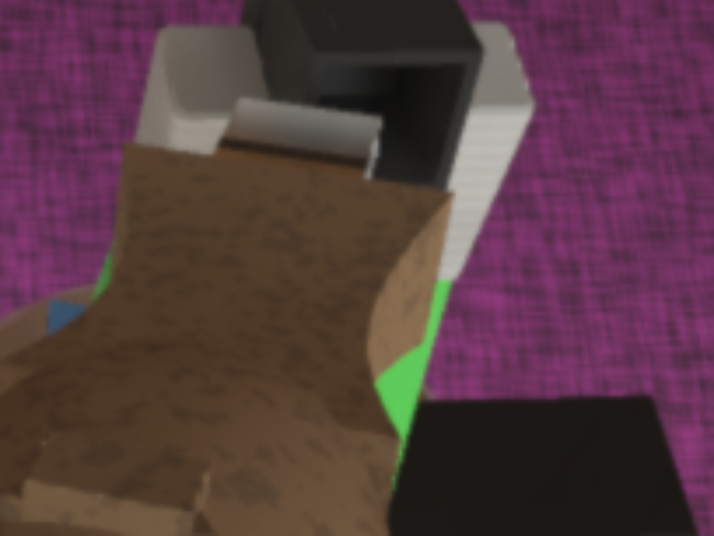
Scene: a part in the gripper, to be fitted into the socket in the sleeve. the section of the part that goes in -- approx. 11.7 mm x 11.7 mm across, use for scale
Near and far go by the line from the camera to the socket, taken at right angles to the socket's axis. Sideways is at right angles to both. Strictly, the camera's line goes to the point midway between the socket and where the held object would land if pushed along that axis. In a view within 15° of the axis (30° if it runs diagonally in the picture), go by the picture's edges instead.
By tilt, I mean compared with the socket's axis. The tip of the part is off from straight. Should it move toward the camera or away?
toward
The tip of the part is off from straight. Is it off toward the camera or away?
away
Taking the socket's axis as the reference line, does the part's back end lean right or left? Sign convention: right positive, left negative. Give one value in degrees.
-15
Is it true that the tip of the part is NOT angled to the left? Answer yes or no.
yes
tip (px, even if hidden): (301,170)
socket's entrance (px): (382,126)
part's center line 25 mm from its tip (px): (252,299)
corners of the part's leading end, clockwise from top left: (244,98), (378,117), (357,240), (228,220)
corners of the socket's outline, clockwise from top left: (326,65), (467,63), (435,183), (300,186)
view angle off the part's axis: 24°
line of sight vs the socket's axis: 38°
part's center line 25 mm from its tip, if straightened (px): (375,359)
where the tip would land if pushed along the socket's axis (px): (289,138)
